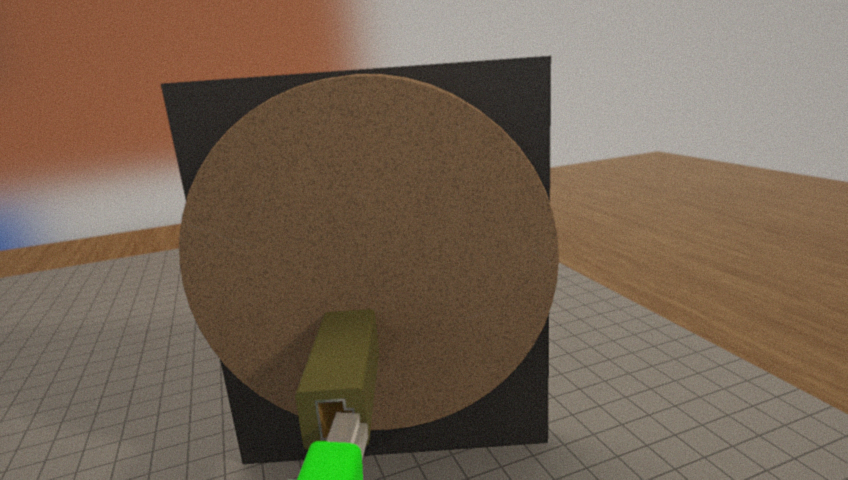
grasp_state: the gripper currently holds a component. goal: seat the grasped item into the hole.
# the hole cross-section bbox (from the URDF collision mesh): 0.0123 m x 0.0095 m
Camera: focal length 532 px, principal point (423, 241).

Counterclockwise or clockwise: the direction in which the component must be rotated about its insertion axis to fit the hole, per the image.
counterclockwise
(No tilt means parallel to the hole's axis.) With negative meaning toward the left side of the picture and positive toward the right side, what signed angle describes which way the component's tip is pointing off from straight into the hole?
+5°
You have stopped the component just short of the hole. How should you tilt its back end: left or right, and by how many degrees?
Right, 5°
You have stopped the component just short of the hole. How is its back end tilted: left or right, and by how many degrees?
Left, 5°
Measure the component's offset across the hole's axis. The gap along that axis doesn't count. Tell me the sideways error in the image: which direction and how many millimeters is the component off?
Right, 5.2 mm
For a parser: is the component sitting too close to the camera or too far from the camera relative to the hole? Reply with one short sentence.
It is too far from the camera.
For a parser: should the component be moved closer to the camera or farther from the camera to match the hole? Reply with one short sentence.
It should be moved closer to the camera.
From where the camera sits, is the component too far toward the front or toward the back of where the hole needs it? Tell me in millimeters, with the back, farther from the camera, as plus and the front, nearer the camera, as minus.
+1.7 mm
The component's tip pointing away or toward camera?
toward
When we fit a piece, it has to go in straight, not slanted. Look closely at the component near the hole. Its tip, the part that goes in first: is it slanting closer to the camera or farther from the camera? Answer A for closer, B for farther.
A
